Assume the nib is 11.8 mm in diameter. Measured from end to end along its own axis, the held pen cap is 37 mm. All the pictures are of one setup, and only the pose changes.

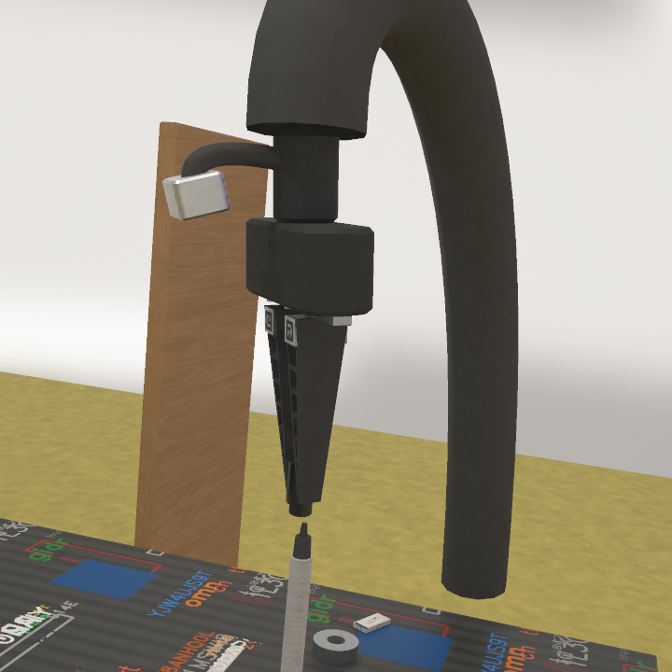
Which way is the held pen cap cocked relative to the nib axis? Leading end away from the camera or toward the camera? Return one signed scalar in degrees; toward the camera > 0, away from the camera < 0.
-5

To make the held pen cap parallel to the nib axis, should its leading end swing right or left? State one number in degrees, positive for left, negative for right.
1

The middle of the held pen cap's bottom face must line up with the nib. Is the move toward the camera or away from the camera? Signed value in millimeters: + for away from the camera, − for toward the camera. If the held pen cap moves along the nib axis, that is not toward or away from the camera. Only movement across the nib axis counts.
-3.2
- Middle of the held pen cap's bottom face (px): (300, 512)
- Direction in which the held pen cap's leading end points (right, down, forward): [-0.08, 0.97, 0.24]

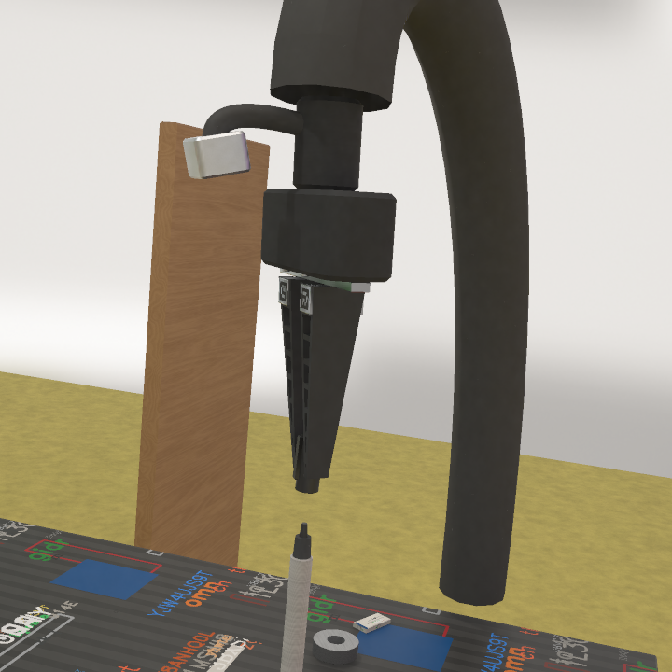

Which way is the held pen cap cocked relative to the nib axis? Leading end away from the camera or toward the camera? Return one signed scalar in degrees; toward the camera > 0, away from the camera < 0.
0

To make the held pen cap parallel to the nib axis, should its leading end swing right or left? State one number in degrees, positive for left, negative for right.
-2

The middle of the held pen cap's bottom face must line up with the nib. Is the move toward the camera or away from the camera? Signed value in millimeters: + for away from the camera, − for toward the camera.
9.2
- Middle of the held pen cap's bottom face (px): (306, 489)
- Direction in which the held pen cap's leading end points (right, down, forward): [-0.12, 0.98, 0.15]
